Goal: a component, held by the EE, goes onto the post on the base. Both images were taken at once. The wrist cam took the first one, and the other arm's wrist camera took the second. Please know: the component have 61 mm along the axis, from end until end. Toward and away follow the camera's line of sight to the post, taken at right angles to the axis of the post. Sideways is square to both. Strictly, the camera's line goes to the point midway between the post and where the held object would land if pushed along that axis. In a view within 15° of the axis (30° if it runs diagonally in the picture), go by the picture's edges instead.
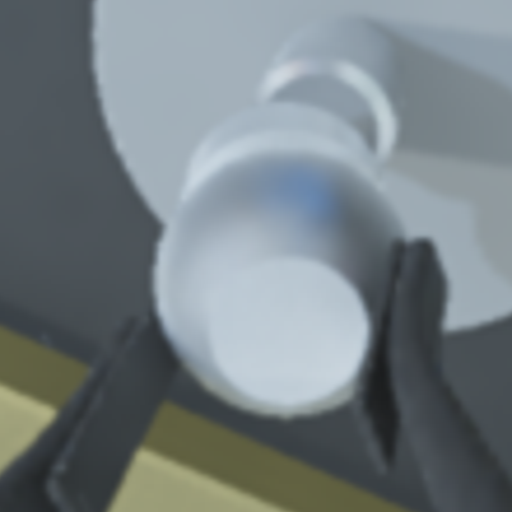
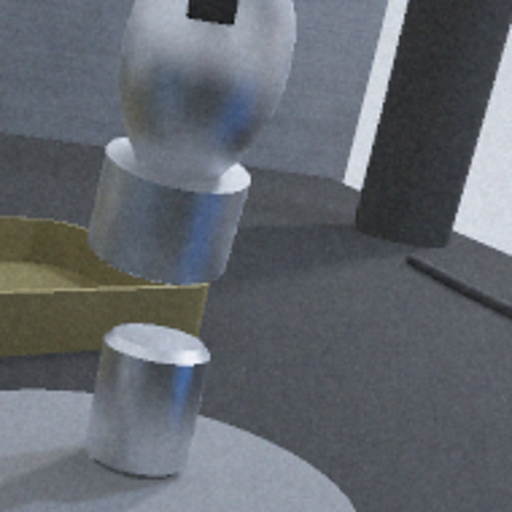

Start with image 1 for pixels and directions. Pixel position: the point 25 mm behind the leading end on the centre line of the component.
(287,245)

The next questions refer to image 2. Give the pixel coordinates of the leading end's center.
(155,252)

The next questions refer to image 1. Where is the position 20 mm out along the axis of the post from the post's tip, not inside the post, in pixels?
(300,175)

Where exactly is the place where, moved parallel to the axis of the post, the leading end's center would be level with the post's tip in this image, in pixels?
(302,162)

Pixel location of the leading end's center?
(285,199)

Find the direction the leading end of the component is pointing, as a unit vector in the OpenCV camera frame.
[-0.17, -0.33, 0.93]

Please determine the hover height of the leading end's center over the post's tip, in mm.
16.6

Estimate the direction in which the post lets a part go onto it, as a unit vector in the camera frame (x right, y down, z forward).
[0.00, -0.44, 0.90]

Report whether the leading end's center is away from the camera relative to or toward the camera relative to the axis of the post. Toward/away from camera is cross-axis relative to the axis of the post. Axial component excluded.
away

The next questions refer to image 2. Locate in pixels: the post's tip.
(158,337)

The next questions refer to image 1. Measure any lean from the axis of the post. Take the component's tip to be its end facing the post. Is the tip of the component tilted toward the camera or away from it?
away

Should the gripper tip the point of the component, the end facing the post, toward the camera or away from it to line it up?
Toward the camera

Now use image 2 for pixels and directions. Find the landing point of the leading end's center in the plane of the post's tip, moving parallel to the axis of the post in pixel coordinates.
(141,328)

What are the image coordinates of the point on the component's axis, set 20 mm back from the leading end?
(178,161)

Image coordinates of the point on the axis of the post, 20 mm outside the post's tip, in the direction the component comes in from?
(177,244)

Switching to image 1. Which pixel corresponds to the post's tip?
(320,131)

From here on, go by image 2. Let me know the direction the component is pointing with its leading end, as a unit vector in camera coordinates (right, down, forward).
[-0.18, 0.81, 0.56]

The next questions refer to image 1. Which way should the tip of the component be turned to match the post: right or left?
Right

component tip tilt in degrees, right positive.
-6.1

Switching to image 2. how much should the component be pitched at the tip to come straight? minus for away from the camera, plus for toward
+11.4°

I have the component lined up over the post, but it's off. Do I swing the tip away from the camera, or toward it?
Toward the camera.
